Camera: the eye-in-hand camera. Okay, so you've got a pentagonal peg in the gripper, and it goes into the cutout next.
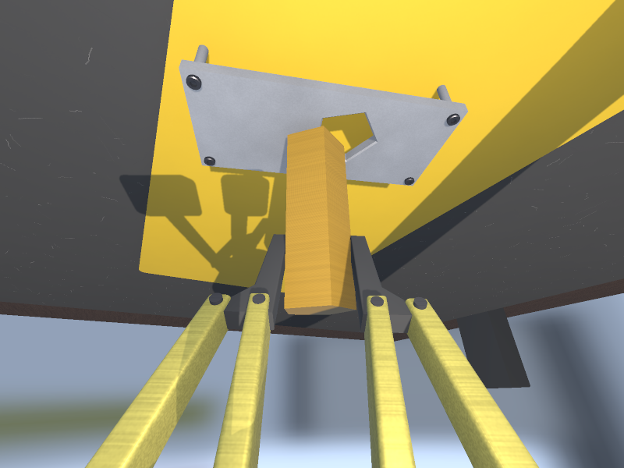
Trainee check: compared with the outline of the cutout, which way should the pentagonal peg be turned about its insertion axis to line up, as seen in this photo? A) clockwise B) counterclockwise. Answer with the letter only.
A
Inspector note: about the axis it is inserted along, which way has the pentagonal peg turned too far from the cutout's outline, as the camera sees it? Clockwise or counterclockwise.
counterclockwise
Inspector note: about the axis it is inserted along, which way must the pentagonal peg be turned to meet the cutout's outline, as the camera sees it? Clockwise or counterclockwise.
clockwise
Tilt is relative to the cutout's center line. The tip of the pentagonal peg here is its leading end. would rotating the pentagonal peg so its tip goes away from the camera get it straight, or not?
yes
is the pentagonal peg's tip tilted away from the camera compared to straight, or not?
no
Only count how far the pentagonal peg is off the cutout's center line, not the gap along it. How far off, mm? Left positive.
18.3 mm
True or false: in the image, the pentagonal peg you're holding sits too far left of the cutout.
True
